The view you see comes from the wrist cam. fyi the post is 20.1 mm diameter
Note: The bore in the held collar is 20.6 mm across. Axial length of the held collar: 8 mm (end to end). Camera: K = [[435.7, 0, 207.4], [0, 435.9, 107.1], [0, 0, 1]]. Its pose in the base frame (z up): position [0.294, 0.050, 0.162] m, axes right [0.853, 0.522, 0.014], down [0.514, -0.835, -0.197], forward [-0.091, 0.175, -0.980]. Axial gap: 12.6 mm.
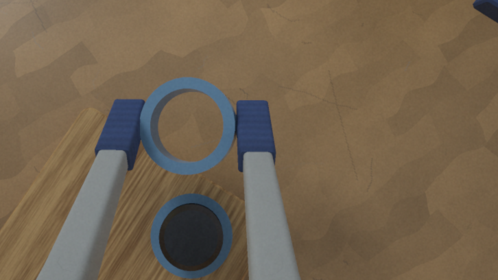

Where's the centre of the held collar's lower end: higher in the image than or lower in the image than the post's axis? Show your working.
Leading end at [191, 126], post at [190, 237]
Gap along the axis ≈ 12.6 mm
Pushed straight on, it lands at [192, 132]
Its miss has a component of 105.2 px toward the top of the picture
Scale that way ≈ 3.22 px/mm
Offset = 105.2 / 3.22 = 32.7 mm
Final answer: higher
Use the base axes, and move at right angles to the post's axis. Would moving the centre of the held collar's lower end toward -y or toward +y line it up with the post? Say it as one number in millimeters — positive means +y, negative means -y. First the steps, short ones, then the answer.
Move to the right ≈ -0.3 mm, along [0.85, 0.52, 0.00]
Move toward the bottom of the picture ≈ 32.7 mm, along [0.52, -0.85, 0.00]
y: -0.3 × 0.52 + 32.7 × -0.85 = -28.0 mm
Final answer: -28.0
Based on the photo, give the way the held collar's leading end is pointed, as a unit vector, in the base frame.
[0.07, 0.19, -0.98]
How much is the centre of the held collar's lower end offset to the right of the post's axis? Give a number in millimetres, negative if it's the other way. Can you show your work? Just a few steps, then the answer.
Leading end at [191, 126], post at [190, 237]
Gap along the axis ≈ 12.6 mm
Pushed straight on, it lands at [192, 132]
Its miss has a component of 1.1 px to the right
Scale that way ≈ 3.17 px/mm
Offset = 1.1 / 3.17 = 0.3 mm
Final answer: 0.3
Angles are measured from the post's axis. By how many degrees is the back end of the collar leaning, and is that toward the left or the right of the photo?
9°, toward the left.
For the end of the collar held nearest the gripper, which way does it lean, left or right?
left
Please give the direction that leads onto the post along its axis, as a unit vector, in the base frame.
[0.00, 0.00, -1.00]
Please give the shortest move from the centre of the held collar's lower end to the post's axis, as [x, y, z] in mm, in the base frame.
[16.8, -28.0, 0.0]
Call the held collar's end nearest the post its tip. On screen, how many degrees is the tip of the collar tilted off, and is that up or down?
7°, up
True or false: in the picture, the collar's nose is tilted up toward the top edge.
True
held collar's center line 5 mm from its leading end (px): [188, 125]
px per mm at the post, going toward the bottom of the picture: 3.4
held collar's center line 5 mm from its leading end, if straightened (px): [191, 123]
